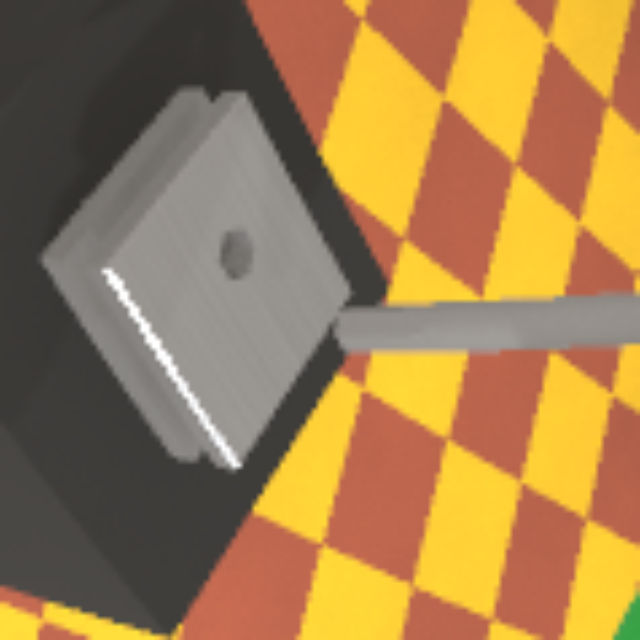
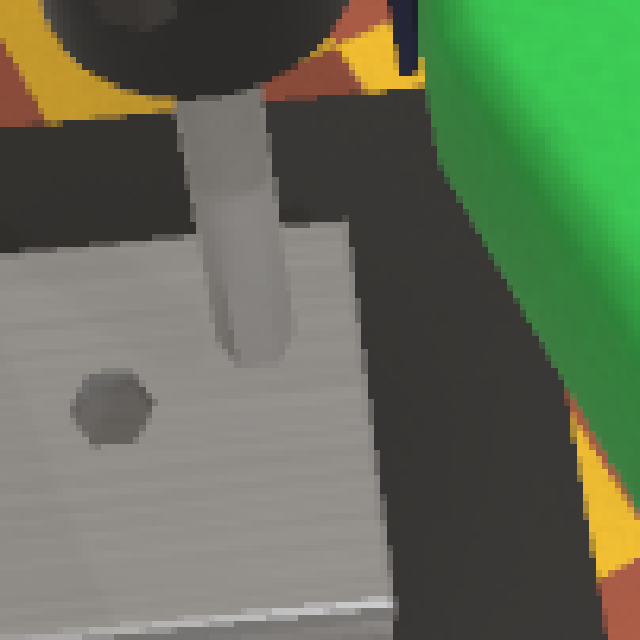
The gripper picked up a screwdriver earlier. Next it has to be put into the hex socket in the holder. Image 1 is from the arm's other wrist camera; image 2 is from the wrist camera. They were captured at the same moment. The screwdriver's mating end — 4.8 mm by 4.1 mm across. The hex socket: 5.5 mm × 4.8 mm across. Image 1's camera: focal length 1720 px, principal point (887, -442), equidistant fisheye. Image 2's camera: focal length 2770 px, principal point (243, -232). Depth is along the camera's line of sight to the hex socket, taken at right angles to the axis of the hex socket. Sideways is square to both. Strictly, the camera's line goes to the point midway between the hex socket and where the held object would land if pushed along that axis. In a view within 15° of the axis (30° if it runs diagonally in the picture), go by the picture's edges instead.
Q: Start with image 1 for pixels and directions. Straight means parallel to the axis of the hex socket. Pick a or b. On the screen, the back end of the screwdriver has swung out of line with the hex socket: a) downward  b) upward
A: b
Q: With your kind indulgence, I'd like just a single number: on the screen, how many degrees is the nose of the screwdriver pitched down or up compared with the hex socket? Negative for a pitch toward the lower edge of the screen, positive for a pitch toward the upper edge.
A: -7°
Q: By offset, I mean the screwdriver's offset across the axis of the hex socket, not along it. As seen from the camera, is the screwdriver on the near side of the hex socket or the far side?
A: far
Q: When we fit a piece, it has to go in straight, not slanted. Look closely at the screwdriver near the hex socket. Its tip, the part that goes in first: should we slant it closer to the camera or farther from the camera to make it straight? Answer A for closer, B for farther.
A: B
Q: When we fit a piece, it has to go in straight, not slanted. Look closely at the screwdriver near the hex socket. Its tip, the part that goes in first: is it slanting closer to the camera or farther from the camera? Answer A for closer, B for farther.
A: A
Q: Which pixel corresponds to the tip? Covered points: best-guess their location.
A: (345, 329)
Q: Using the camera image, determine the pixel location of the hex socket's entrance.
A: (236, 253)
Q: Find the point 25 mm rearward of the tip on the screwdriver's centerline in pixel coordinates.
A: (578, 321)
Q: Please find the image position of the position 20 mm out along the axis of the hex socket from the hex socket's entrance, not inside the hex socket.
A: (407, 271)
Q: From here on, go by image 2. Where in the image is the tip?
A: (256, 337)
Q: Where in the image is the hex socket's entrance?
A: (111, 407)
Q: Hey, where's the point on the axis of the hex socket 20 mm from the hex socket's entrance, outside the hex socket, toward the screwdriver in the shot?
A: (87, 276)
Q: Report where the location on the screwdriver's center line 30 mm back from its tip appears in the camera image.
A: (210, 55)
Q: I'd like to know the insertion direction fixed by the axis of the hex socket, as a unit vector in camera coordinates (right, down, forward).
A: [0.03, 0.56, 0.83]
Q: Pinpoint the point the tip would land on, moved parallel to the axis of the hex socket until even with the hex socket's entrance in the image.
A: (259, 389)
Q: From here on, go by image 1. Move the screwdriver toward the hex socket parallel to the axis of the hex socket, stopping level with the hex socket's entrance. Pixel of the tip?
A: (278, 320)
